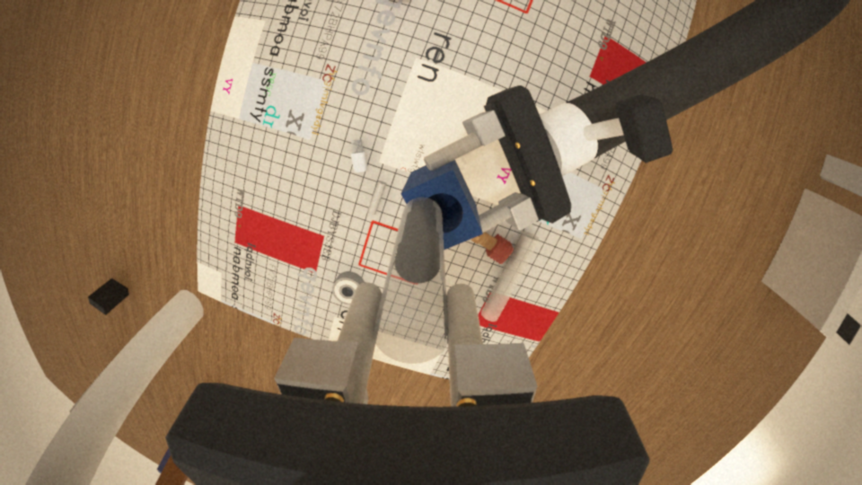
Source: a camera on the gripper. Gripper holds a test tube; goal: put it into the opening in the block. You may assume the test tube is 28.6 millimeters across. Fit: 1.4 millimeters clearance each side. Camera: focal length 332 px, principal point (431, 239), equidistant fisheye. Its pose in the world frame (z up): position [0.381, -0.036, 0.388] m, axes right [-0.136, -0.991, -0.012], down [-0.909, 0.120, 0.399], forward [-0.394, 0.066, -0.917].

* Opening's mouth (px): (441, 213)
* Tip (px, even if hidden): (422, 215)
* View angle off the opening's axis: 20°
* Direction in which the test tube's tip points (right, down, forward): [0.01, -0.41, 0.91]
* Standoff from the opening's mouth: 2.7 mm
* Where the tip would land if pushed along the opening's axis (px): (422, 214)
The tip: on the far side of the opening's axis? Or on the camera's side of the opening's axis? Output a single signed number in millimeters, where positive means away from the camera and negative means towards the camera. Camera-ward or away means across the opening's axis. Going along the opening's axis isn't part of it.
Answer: 2.5
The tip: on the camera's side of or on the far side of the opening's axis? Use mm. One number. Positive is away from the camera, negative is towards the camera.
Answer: 2.5
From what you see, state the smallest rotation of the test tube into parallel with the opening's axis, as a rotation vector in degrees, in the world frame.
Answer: [-2, 0, 0]
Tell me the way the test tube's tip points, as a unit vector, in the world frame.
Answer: [0.02, 0.00, -1.00]
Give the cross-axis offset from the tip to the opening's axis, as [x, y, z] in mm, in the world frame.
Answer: [-1.2, -14.1, 0.5]
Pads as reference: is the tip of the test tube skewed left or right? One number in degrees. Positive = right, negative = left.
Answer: 0
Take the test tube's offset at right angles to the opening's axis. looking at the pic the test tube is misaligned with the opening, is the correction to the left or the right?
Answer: to the right
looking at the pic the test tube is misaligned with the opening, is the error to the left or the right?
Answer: to the left
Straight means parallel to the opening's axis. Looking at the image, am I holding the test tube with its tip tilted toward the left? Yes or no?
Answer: Yes
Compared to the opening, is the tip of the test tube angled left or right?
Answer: Left.
